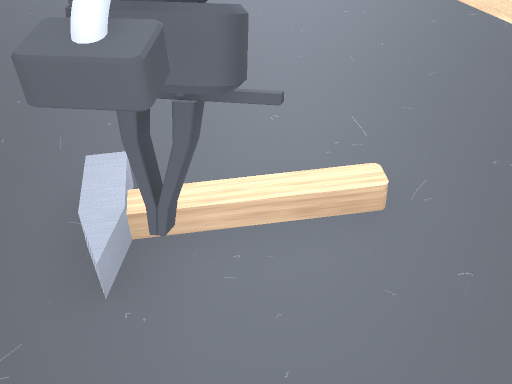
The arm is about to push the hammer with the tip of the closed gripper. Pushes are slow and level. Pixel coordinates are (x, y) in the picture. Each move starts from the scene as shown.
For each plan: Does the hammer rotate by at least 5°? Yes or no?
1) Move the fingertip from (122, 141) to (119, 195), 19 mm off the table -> No
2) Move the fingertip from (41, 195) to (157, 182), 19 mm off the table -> Yes
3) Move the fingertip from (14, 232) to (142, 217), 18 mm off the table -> Yes
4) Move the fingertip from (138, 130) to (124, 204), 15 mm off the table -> No
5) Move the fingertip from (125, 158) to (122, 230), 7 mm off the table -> No
